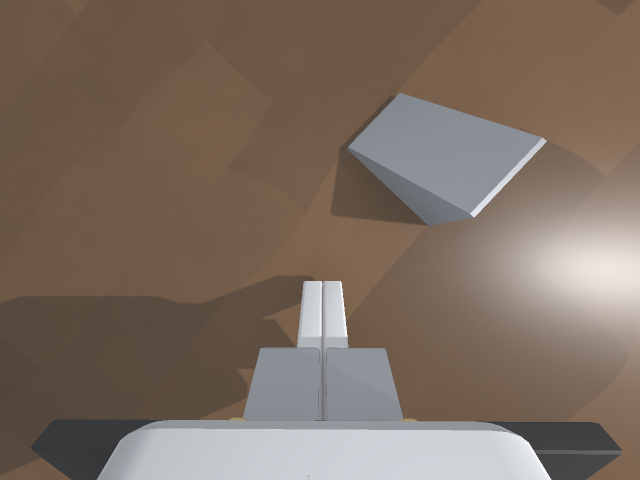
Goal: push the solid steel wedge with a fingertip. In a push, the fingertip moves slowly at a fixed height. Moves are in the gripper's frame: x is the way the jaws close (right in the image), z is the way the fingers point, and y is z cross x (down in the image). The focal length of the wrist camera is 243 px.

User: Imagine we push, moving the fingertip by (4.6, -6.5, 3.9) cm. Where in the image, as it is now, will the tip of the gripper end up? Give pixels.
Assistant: (417, 130)

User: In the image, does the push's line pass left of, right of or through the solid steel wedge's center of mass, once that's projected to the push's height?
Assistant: Left of it

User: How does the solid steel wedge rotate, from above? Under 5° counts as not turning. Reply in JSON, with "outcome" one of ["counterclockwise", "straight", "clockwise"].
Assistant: {"outcome": "clockwise"}

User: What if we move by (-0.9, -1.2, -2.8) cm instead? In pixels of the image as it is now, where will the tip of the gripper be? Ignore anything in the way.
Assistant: (298, 313)

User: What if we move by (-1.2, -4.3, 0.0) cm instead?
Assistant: (292, 201)
